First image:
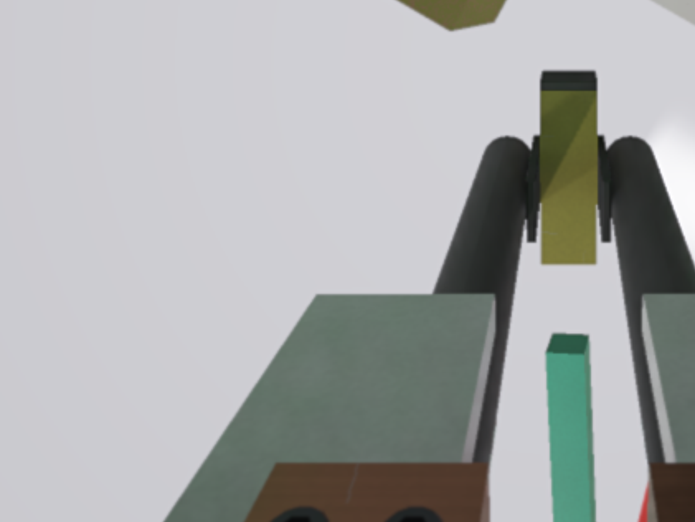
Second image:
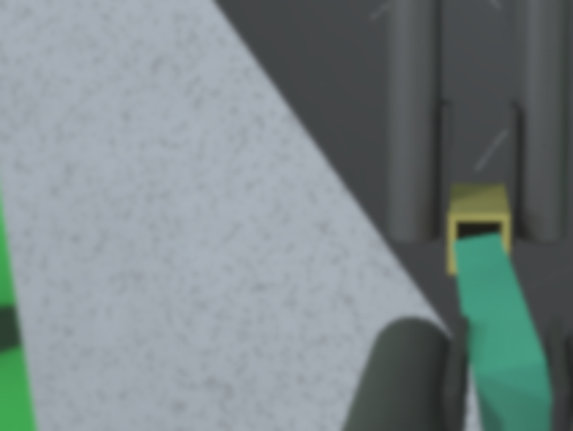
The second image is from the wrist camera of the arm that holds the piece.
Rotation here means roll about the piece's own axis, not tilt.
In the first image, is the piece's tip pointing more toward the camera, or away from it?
toward
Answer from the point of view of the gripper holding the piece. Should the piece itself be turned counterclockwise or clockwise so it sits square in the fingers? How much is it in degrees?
9.4° clockwise
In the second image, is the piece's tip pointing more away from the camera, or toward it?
away
